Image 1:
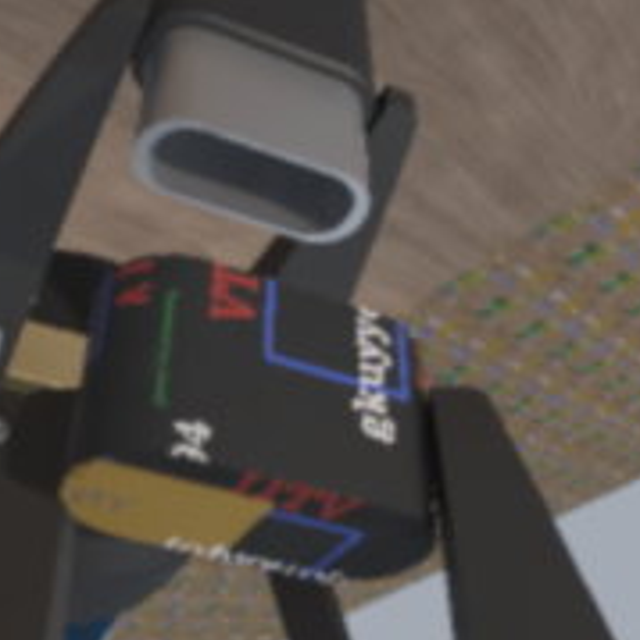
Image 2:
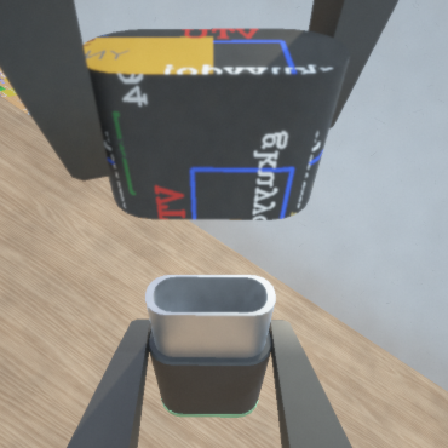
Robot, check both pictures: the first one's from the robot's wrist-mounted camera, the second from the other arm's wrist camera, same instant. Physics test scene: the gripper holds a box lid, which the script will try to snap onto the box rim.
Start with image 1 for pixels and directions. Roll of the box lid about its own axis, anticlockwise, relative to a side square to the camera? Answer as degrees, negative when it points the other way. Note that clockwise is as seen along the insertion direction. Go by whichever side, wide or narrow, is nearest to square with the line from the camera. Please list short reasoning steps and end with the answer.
Across its leading end, its midline runs from (99, 284) to (406, 375)
Square to the camera, that would run from (93, 325) to (429, 338)
So it's rolled about 23° clockwise
Answer: -23
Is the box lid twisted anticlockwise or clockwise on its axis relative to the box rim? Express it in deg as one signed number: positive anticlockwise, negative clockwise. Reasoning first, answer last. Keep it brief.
Across its leading end, its midline runs from (99, 284) to (406, 375)
Matched to the box rim, that would run from (99, 284) to (407, 374)
So it's rolled about 0°
Answer: 0
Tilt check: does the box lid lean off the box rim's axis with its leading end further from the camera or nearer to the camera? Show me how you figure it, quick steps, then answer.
Leading end at (260, 331)
20 mm back along its center line: (254, 492)
If it were straight, that would be at (257, 488)
The difference has a component of 4.4 px further from the camera
At about 5.12 px/mm, that's 4.4 / 5.12 = 0.9 mm
Its rear end leans asin(0.9 / 20) = 3° that way, so its leading end points nearer to the camera
Answer: Nearer
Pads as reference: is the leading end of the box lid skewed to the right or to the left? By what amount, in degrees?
2 degrees right
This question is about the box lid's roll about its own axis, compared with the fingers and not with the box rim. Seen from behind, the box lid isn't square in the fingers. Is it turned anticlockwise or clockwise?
clockwise
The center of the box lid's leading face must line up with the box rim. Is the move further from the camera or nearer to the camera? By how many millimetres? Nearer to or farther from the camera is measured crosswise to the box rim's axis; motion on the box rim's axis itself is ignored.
2.9 mm further
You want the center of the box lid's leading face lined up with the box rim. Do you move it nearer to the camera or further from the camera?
Further
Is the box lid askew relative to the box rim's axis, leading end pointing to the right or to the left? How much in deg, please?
1 degree right
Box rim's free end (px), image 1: (252, 184)
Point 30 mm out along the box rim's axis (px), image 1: (247, 364)
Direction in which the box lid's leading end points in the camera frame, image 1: [0.05, -0.79, 0.62]
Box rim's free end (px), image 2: (210, 293)
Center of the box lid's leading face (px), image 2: (211, 190)
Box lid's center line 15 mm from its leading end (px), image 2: (211, 110)
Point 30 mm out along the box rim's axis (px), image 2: (210, 188)
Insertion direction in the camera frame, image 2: [0.01, 0.65, 0.76]
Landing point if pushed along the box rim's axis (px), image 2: (210, 284)
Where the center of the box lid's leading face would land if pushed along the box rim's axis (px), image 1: (263, 167)
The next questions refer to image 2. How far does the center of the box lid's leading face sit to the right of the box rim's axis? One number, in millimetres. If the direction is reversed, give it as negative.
0.1
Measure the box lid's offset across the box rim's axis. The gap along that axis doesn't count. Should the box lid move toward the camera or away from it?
toward
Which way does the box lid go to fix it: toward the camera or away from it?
Toward the camera, 3.2 mm.
